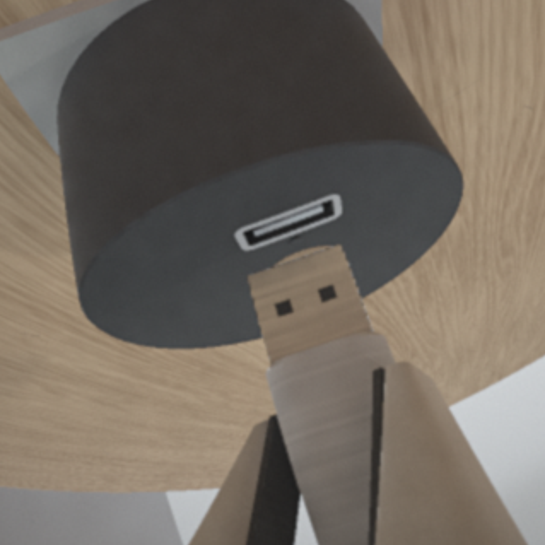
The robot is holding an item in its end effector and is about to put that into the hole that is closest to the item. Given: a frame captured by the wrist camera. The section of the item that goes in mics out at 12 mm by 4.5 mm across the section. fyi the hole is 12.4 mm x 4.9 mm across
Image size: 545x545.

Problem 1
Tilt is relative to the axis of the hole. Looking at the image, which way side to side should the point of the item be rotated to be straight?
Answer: Left
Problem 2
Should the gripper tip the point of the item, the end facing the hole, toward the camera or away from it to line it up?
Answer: Toward the camera
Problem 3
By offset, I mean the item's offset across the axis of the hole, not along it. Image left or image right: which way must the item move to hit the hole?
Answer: Image right
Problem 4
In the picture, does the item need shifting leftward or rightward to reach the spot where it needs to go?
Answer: It needs shifting rightward.
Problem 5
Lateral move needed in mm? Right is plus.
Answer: 1 mm
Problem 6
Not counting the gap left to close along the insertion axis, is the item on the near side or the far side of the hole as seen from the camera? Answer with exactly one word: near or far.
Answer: near
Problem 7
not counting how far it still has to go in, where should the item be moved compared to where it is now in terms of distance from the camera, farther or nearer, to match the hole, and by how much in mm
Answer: farther, 2 mm
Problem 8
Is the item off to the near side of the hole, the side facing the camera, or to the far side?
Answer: near
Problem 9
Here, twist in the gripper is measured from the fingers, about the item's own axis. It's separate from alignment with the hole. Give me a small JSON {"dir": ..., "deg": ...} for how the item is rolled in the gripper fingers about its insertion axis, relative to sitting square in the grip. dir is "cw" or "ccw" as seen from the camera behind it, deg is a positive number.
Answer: {"dir": "cw", "deg": 28}
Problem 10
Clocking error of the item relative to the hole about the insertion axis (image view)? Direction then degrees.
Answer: CCW 6 deg
